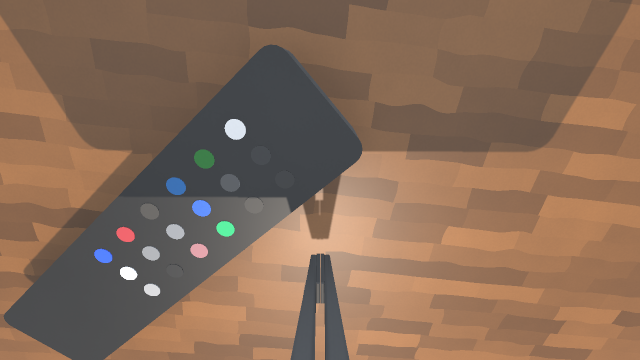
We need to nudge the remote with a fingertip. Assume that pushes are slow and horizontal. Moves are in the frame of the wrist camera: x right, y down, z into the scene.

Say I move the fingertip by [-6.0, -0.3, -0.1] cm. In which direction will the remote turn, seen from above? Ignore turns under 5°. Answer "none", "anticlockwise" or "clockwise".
none

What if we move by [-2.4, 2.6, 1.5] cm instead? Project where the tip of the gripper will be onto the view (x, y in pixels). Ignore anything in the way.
[270, 305]

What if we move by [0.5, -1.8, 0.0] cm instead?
[330, 222]

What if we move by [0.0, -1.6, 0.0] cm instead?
[320, 227]

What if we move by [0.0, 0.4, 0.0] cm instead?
[320, 271]
